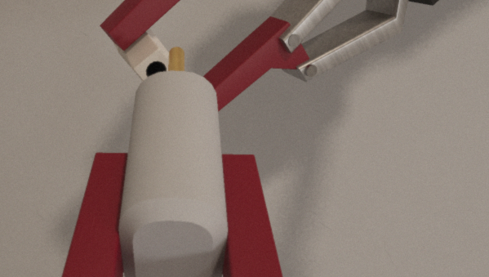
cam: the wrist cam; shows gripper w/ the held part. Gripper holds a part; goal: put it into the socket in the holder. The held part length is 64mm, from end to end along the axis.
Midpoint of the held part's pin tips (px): (176, 81)
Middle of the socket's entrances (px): (174, 93)
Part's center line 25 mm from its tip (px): (175, 137)
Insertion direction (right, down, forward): [-0.26, -0.48, 0.84]
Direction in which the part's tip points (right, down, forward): [0.02, -0.68, 0.73]
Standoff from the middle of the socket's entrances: 6.6 mm
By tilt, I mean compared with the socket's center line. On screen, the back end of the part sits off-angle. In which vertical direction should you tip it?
Up
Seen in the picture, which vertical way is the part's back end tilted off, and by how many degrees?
Down, 13°
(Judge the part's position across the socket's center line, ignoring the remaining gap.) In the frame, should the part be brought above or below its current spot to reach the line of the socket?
Below
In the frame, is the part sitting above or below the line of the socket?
Above
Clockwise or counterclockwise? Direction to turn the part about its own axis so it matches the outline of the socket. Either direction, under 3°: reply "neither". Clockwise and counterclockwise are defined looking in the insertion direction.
Counterclockwise
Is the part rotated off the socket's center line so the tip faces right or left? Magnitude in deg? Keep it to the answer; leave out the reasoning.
16° right
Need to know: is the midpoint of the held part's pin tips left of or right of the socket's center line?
Left
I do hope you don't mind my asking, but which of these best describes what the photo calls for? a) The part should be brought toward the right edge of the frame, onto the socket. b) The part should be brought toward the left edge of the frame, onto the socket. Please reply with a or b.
a
